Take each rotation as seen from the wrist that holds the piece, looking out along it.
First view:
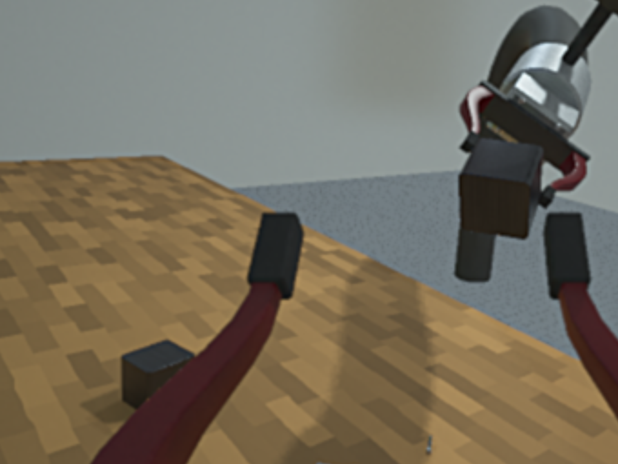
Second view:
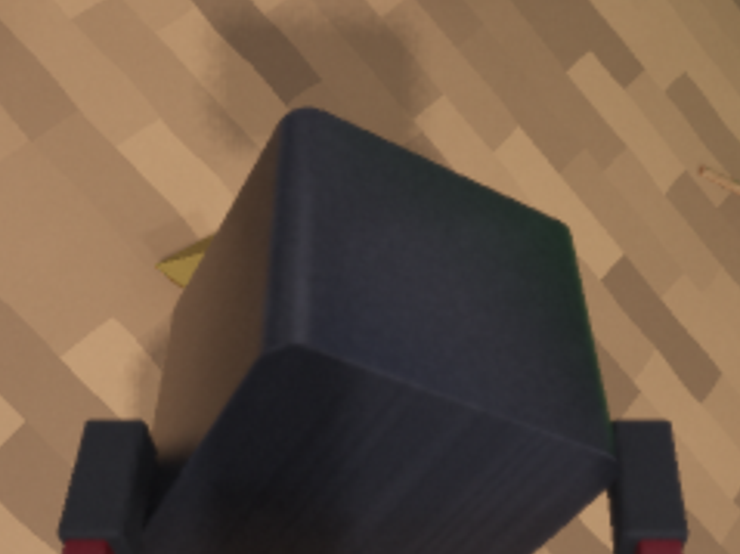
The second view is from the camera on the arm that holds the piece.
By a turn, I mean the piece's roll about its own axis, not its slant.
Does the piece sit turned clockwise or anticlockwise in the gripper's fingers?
Clockwise
